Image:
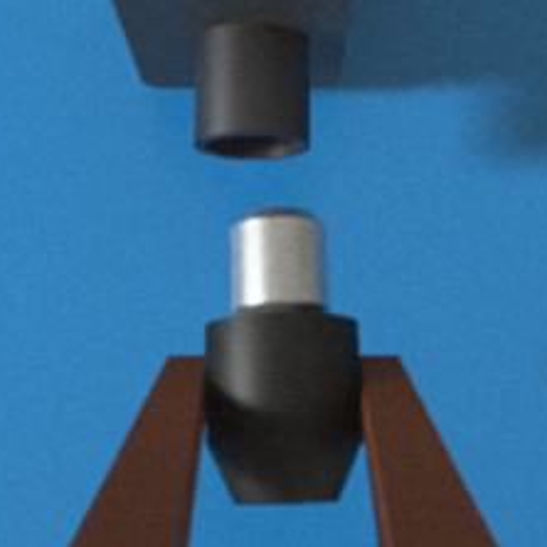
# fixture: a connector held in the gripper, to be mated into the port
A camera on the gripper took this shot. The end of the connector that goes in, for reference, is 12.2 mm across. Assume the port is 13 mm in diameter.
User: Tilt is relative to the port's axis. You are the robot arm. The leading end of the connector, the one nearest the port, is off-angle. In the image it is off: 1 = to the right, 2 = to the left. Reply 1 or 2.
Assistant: 2

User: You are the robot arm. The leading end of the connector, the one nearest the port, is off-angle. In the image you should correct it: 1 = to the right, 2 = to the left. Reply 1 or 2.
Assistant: 1

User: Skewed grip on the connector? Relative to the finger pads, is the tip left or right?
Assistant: left

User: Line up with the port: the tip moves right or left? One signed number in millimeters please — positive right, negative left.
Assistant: -3.5

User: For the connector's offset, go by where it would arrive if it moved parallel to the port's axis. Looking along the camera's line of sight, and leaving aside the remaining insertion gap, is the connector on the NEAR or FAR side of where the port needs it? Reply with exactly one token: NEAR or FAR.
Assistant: NEAR

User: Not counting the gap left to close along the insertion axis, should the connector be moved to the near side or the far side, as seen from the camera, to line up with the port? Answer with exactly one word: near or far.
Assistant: far

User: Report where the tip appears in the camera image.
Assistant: (278, 215)

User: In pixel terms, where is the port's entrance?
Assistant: (252, 146)

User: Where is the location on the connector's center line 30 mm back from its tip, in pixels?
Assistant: (285, 460)

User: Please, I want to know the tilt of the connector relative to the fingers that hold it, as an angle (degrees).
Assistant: 59 degrees

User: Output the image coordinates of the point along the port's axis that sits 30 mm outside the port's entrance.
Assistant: (250, 373)

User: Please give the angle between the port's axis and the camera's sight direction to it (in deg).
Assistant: 76 degrees

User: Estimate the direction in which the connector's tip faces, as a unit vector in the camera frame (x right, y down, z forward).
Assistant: [-0.03, -0.93, 0.36]

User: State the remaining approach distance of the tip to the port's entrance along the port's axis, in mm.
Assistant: 10.8 mm

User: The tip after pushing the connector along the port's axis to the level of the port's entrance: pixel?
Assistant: (278, 133)

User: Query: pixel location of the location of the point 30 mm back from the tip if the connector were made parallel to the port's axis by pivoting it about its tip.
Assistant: (278, 461)

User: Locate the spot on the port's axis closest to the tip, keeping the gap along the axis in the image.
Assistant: (251, 225)
